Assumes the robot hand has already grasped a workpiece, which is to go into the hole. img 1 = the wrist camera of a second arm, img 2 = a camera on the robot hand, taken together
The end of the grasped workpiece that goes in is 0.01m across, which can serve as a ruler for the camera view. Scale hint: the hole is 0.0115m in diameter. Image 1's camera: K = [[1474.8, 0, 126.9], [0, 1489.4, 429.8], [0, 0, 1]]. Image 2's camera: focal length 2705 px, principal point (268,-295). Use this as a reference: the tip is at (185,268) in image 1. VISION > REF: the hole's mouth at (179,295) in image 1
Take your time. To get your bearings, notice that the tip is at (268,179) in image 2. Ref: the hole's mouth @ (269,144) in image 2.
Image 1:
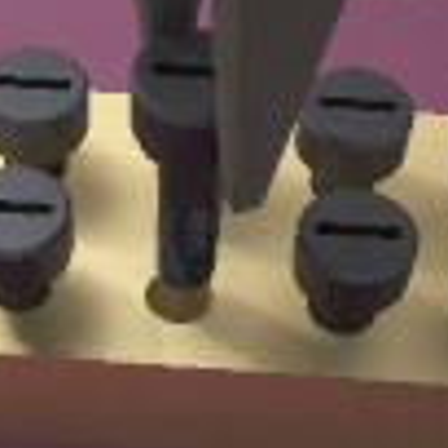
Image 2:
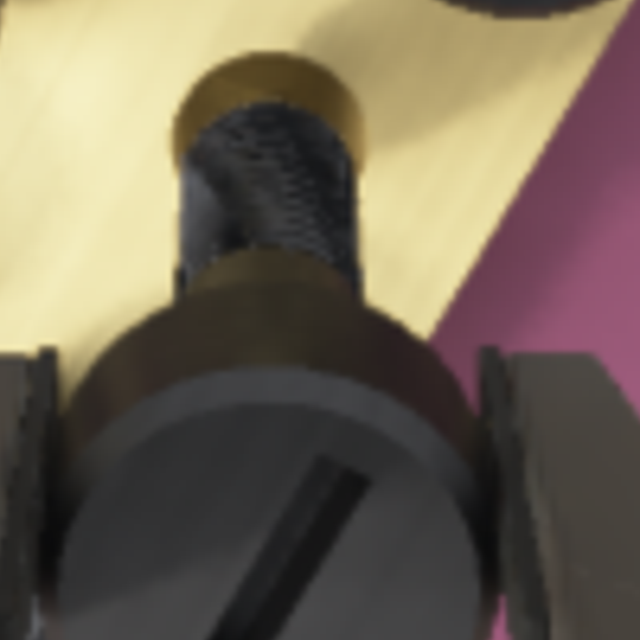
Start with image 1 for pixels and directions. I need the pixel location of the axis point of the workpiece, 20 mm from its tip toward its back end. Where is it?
(191,182)
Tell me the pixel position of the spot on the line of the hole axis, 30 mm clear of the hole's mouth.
(187,169)
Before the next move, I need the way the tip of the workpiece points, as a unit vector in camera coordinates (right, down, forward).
[-0.01, 0.54, 0.84]
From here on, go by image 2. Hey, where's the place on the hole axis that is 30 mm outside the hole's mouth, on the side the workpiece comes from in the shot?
(268,387)
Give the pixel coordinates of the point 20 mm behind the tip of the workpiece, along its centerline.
(268,343)
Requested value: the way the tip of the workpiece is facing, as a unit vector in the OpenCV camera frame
[0.00, -0.23, 0.97]
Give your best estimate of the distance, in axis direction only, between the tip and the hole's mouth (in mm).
6.8
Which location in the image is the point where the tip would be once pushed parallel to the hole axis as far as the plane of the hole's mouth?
(269,133)
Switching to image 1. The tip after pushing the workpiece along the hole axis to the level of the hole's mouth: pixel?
(183,294)
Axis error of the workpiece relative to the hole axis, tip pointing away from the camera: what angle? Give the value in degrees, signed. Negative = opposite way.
0.1
